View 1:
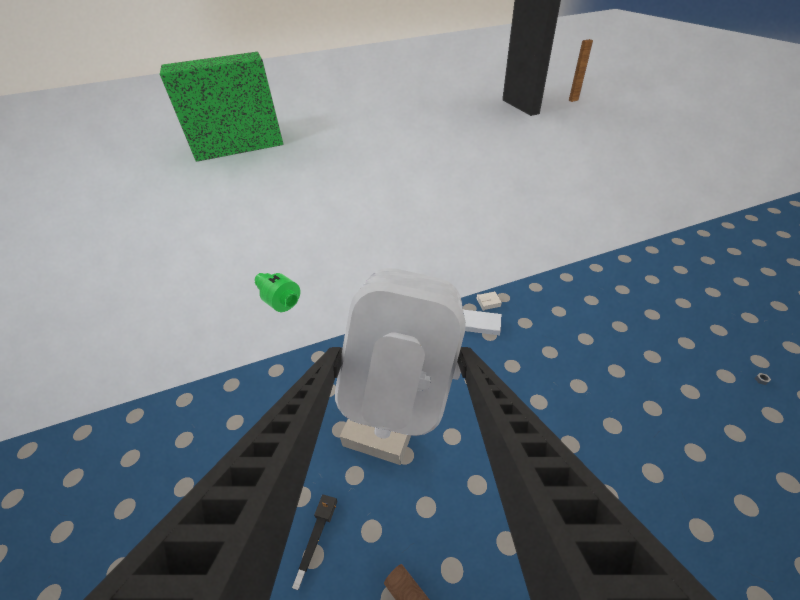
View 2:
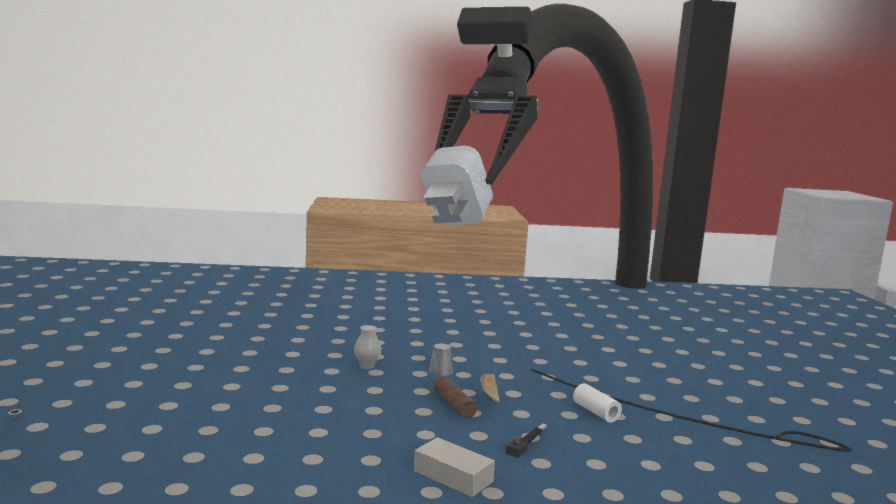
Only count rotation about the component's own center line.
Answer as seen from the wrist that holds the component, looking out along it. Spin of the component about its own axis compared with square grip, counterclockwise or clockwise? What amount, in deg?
12° clockwise
